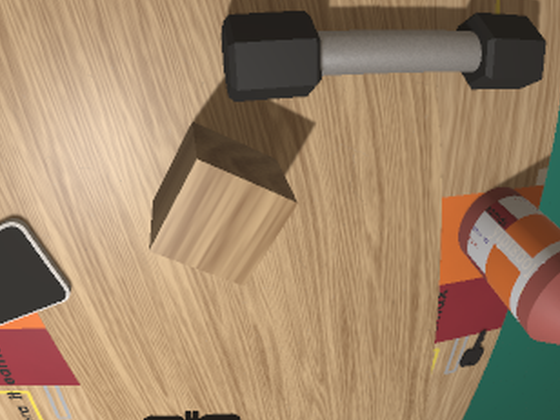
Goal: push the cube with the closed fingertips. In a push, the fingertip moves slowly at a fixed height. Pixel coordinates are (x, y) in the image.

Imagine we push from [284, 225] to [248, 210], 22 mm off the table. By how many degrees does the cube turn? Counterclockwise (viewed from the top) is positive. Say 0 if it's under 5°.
0
